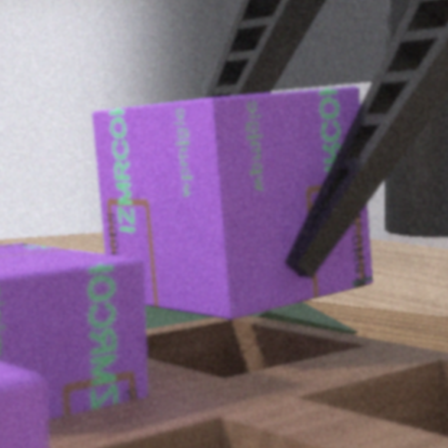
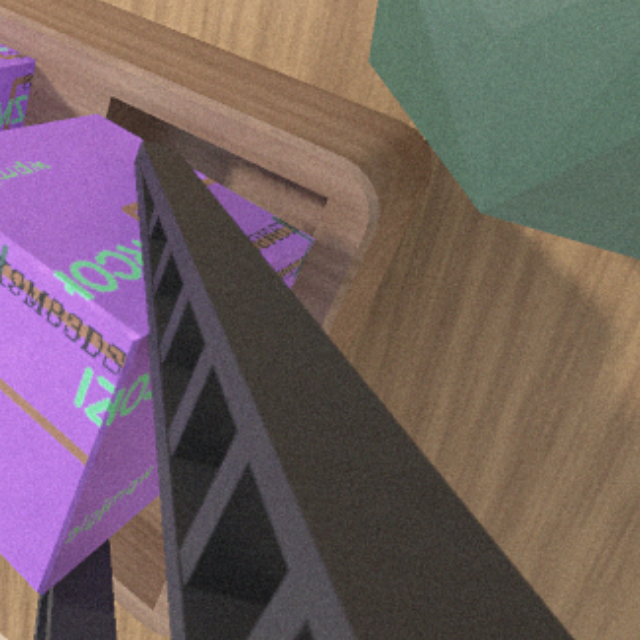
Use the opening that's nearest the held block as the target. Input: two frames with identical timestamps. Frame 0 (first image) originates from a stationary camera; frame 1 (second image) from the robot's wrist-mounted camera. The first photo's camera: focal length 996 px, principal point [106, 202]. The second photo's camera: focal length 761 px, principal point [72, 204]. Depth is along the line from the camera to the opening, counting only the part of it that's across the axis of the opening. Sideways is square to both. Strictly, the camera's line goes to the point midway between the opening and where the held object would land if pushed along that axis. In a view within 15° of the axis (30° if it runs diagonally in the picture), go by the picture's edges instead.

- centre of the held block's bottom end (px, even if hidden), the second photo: [157, 278]
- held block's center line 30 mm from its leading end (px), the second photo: [23, 343]
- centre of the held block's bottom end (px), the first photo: [238, 292]
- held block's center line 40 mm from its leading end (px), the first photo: [222, 99]
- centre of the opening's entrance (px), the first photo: [228, 345]
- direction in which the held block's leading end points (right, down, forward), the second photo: [0.64, -0.20, 0.74]
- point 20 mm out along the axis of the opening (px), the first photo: [226, 248]
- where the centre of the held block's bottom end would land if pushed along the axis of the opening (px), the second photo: [190, 257]
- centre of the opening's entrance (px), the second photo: [176, 249]

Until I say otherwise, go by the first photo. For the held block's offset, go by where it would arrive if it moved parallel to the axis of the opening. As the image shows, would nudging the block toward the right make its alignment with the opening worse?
Yes

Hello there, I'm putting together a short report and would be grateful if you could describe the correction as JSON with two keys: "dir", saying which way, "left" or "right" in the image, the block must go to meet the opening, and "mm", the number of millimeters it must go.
{"dir": "left", "mm": 2.2}
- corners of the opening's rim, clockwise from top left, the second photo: [111, 95], [328, 198], [241, 402], [62, 286]
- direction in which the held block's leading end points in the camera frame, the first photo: [0.09, 0.99, 0.08]
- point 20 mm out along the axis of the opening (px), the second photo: [108, 289]

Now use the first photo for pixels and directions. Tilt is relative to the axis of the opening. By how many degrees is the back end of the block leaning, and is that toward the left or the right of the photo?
4°, toward the left.

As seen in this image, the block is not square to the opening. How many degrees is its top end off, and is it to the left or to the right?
4 degrees, to the left

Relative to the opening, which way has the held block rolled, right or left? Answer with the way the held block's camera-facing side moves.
left

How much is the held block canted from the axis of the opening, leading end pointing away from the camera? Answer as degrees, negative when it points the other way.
1
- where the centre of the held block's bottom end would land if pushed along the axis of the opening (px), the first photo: [239, 343]

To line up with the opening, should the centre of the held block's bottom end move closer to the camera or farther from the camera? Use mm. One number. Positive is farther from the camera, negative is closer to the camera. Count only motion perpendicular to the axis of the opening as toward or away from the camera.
-1.9

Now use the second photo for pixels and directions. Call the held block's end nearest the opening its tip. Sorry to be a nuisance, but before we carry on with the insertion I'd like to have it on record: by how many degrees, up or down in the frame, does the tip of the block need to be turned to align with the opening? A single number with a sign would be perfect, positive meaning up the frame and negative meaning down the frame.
+4°

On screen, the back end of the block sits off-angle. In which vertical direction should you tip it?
Down
